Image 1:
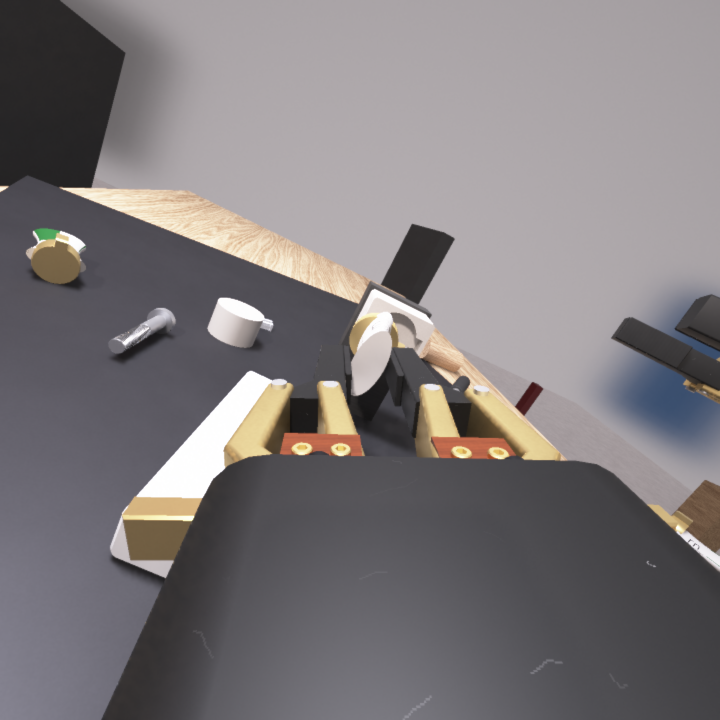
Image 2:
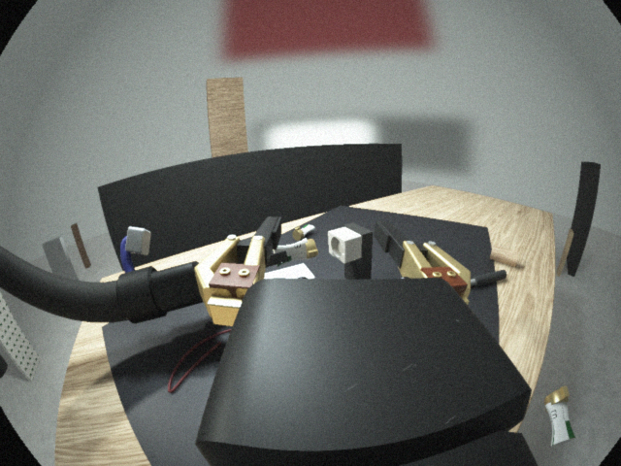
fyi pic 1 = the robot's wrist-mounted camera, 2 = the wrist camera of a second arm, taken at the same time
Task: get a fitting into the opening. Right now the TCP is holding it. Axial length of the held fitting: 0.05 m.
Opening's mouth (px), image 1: (393, 335)
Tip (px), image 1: (374, 335)
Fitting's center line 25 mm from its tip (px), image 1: (372, 347)
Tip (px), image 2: (314, 247)
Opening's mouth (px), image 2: (336, 247)
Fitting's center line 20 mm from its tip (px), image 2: (298, 251)
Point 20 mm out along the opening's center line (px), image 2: (322, 251)
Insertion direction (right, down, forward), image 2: [0.88, -0.22, 0.42]
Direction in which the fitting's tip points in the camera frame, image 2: [0.93, -0.19, 0.31]
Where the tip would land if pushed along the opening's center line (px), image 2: (330, 242)
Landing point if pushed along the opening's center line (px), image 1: (372, 323)

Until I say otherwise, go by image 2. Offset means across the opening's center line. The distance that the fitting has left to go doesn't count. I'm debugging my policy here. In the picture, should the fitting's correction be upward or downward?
Downward

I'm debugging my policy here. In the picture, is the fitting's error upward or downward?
Upward

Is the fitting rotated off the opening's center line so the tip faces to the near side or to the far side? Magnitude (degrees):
Near side, 6°

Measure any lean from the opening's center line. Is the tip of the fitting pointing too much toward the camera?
Yes

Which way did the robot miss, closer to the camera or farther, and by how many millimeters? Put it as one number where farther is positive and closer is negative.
+12 mm

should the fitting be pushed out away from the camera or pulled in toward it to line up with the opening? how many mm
pulled in toward the camera, 12 mm

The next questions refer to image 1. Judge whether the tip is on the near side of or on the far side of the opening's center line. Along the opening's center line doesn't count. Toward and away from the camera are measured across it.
Near side

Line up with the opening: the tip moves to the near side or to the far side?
Far side
